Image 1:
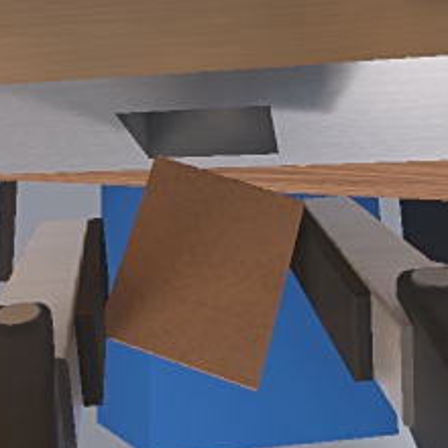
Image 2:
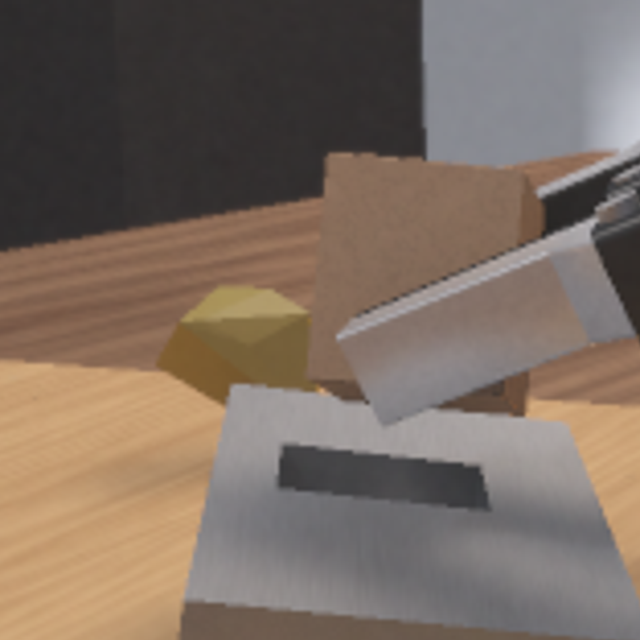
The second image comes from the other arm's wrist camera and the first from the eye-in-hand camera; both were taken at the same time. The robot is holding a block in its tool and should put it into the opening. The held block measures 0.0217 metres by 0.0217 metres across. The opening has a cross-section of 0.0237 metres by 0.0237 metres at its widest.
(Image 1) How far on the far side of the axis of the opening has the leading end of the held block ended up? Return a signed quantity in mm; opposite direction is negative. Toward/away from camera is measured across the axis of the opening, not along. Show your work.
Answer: Image 1: leading end at (223, 191), opening at (202, 135)
Image 2: leading end at (420, 399), opening at (383, 476)
Let g be the gap along the axis, d the offset away from image 1's camera, and s the offset to the right in image 1
s ≈ 3.4 mm
In image 1 it looks 8.6 mm out along the axis: 0.94 g + 0.33 d - 0.01 s = 8.6
In image 2 it looks 3.0 mm across the axis (right is positive): -0.99 d - 0.1 s = 3.0
Solving: g = 10.4 mm, d = -3.4 mm
So: -3.4
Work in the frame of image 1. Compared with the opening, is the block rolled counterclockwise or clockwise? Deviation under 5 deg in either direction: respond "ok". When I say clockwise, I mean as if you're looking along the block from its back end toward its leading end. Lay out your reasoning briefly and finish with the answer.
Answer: Across its leading end, its midline runs from (157, 170) to (292, 212)
Matched to the opening, that would run from (158, 173) to (293, 209)
So it's rolled about 12° clockwise
So: Clockwise
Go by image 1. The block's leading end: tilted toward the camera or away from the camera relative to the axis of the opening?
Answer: Toward
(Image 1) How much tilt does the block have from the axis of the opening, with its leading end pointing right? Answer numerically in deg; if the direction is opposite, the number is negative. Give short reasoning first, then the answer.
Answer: Leading end at (223, 191)
20 mm back along its center line: (186, 320)
If it were straight, that would be at (225, 327)
The difference has a component of 39.3 px left
At about 6.93 px/mm, that's 39.3 / 6.93 = 5.7 mm
Its back end leans asin(5.7 / 20) = 17° that way, so its leading end points right
So: 17
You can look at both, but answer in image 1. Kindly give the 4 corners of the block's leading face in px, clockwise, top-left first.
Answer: (155, 154), (305, 200), (281, 222), (158, 183)
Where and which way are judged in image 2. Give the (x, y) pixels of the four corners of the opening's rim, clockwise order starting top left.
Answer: (281, 442), (481, 465), (491, 511), (276, 488)
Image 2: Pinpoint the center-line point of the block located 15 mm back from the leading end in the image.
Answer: (432, 269)
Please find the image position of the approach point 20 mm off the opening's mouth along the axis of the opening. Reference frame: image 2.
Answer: (404, 307)
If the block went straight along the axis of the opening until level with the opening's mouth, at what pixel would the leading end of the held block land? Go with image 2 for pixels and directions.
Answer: (409, 486)
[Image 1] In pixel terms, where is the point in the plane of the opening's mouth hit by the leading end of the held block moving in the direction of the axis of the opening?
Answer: (223, 128)
